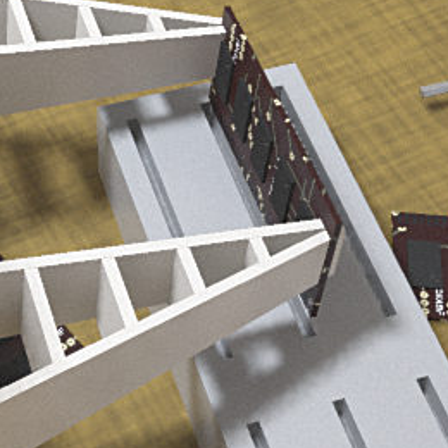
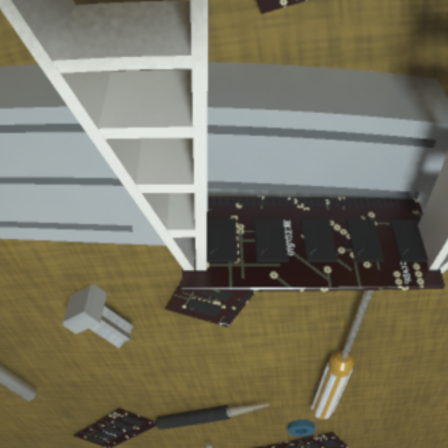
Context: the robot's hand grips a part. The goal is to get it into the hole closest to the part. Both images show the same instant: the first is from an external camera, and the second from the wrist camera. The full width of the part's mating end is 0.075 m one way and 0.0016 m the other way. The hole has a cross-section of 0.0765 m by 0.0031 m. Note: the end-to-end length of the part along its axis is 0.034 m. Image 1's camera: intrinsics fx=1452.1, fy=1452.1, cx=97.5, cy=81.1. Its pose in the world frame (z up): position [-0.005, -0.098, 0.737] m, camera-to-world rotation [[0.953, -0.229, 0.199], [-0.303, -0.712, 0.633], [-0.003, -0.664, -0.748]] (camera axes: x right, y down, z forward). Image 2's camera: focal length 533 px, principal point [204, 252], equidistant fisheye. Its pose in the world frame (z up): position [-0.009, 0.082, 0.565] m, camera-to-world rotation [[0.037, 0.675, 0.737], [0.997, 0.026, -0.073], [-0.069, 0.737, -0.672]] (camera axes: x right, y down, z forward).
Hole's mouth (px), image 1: [254, 212]
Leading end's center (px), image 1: [258, 201]
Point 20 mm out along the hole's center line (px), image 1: [260, 163]
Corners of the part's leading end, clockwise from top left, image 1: [209, 104], [215, 103], [313, 311], [307, 312]
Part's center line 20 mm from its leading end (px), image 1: [270, 146]
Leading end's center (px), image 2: [305, 198]
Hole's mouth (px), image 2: [302, 188]
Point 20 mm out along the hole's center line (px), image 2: [306, 234]
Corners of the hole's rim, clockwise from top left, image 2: [180, 179], [419, 192], [416, 199], [180, 187]
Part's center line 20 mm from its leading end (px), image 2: [314, 249]
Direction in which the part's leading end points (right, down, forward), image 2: [0.00, -0.80, 0.60]
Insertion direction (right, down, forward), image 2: [0.07, -0.74, 0.67]
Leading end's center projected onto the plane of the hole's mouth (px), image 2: [305, 192]
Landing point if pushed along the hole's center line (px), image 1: [257, 207]

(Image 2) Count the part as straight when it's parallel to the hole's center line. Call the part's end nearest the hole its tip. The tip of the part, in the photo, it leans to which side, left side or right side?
left

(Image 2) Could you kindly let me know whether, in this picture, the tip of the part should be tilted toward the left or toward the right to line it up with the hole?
The tip should be tilted toward the right.

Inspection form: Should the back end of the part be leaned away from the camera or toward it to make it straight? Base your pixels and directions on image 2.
The back end should be leaned 6° toward the camera.

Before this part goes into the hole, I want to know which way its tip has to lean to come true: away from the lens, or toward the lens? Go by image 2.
Away from the lens

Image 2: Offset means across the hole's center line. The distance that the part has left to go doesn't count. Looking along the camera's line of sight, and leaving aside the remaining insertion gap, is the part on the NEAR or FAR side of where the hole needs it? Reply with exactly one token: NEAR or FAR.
FAR

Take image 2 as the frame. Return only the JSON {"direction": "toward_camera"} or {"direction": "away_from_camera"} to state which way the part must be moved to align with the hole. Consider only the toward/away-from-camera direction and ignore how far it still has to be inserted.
{"direction": "toward_camera"}

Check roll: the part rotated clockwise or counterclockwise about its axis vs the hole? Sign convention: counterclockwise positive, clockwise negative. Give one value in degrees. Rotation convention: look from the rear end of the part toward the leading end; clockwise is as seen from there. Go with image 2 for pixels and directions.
-1
